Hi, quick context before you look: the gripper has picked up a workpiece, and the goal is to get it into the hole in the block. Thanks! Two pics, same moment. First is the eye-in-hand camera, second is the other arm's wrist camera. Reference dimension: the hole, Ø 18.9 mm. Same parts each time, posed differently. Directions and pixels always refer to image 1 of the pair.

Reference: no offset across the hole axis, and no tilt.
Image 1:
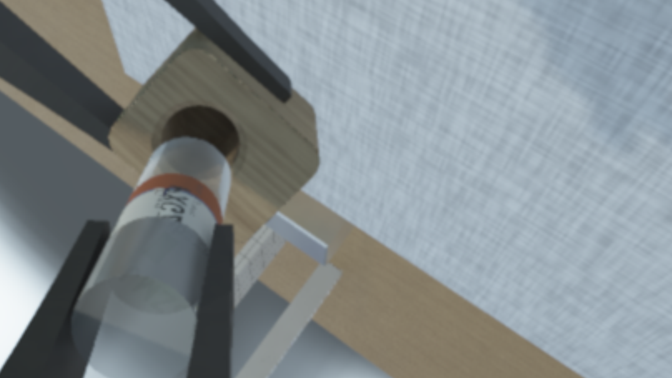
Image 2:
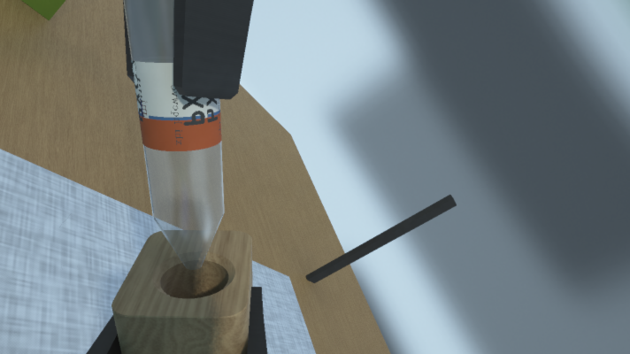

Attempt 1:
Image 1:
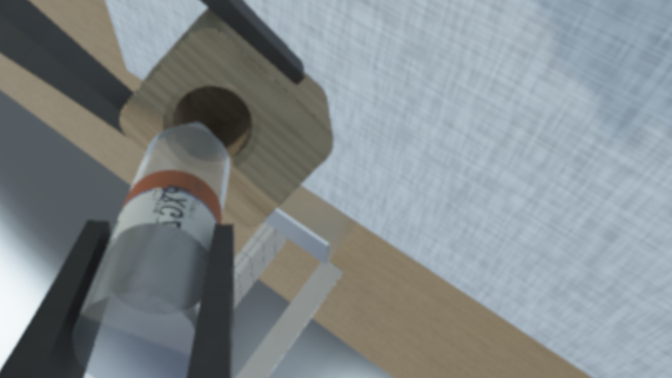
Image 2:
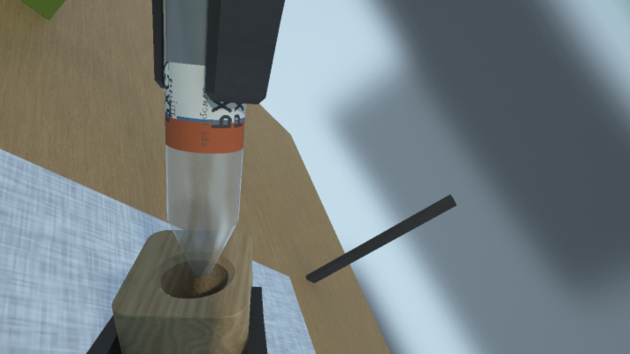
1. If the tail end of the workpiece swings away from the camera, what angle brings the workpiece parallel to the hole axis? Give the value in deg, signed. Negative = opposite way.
-5

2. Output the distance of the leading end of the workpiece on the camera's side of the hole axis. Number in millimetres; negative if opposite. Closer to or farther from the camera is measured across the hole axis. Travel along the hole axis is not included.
-2

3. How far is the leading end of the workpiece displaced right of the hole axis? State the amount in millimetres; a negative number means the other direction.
-3

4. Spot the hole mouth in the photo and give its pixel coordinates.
[211, 127]

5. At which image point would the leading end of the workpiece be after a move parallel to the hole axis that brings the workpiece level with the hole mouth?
[197, 129]

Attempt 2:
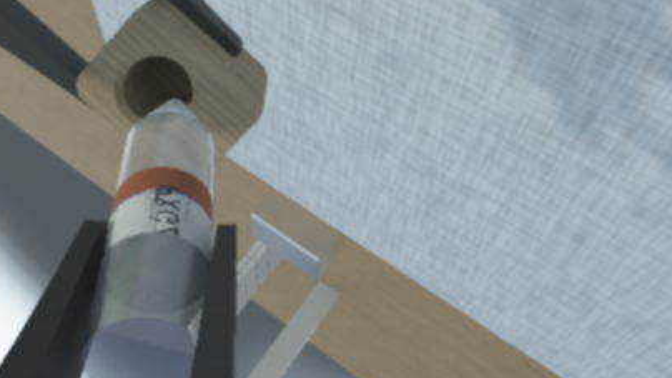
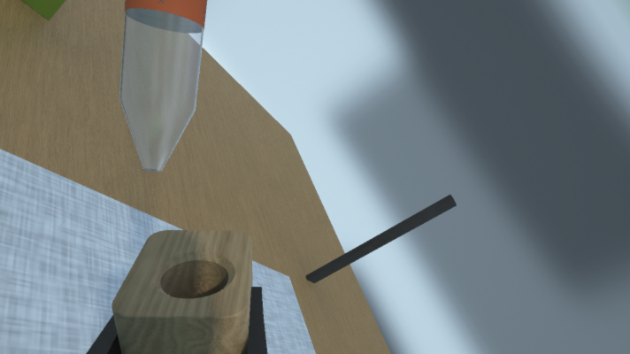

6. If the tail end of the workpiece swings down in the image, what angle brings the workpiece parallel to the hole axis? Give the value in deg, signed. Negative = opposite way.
-15

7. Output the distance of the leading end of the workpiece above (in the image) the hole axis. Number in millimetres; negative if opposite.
4

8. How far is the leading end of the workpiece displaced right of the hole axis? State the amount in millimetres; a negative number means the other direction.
10

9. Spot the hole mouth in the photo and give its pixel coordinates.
[156, 91]

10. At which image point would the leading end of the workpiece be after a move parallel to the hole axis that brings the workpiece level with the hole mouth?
[191, 78]

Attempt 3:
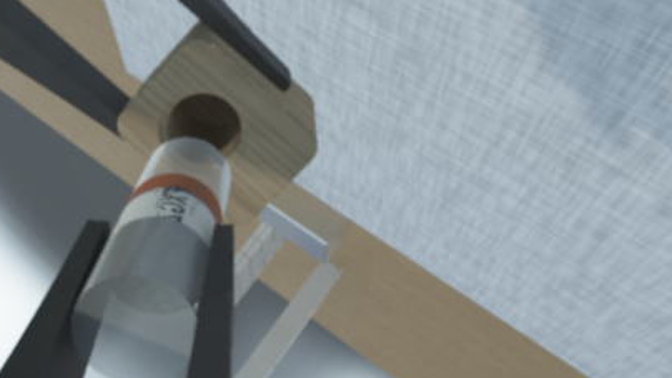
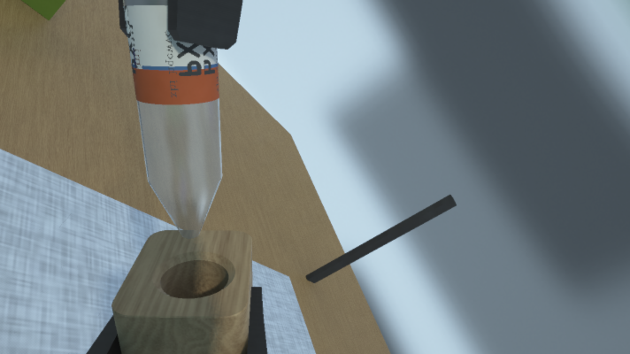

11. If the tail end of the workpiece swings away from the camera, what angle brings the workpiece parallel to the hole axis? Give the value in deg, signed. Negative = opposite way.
0

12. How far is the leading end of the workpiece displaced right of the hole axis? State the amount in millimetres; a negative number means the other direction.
0

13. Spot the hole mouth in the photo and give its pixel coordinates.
[203, 131]

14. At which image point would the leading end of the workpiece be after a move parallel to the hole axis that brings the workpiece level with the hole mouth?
[204, 131]

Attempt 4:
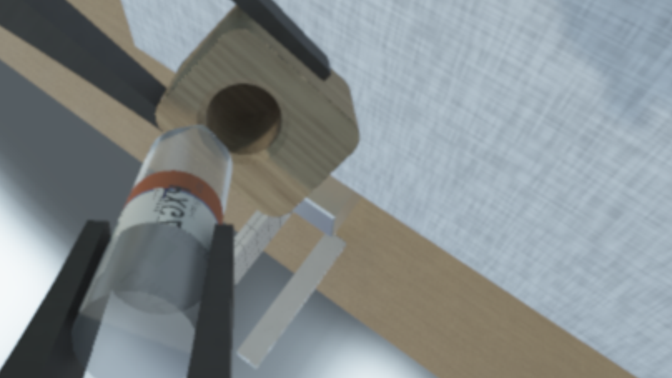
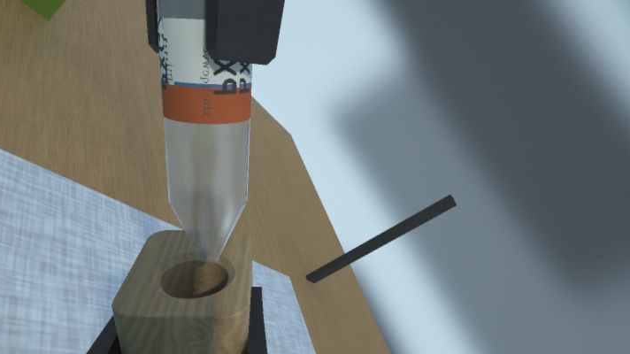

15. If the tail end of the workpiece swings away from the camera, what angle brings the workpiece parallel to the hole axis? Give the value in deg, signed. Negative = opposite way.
-3

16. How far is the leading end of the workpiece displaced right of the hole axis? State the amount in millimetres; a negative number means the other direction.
-9

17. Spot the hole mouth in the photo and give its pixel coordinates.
[243, 122]

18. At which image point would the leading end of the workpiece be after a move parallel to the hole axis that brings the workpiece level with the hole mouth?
[204, 118]
